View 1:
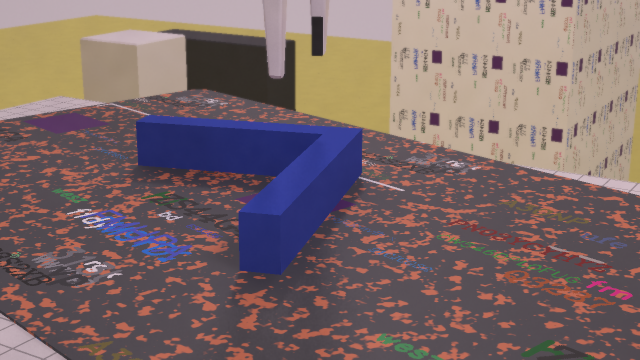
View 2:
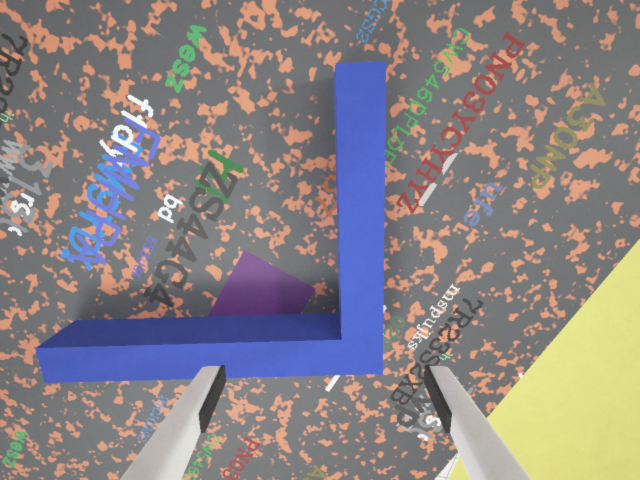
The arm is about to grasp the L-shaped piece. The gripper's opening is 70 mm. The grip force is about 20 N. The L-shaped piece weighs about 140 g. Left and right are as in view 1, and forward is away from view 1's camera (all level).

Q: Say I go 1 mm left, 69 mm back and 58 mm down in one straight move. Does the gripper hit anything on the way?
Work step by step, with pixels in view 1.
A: Path of the gripper's tip: (299, 65) to (295, 199)
Height above the table: 70 mm to 12 mm
After 65 mm, a finger hits the L-shaped piece at (313, 143).
Answer: Yes.
